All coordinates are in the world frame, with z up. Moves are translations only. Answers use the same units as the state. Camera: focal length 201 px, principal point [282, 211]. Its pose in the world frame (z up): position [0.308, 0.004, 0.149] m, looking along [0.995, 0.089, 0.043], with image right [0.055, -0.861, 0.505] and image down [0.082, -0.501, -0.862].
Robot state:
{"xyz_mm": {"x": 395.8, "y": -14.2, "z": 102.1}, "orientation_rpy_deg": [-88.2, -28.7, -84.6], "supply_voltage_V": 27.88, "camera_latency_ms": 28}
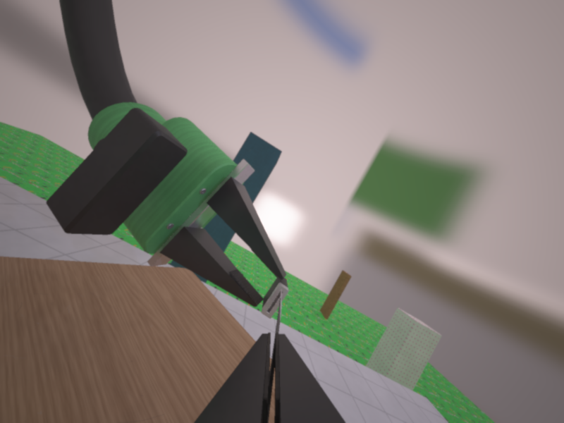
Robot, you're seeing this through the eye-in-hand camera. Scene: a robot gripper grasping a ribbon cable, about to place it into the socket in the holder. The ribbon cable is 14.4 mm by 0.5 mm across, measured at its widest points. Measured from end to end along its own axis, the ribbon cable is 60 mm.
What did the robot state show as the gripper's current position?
{"x": 395.8, "y": -14.2, "z": 102.1}
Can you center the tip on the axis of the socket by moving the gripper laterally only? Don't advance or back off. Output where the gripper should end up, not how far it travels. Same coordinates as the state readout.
{"x": 395.8, "y": -13.1, "z": 96.6}
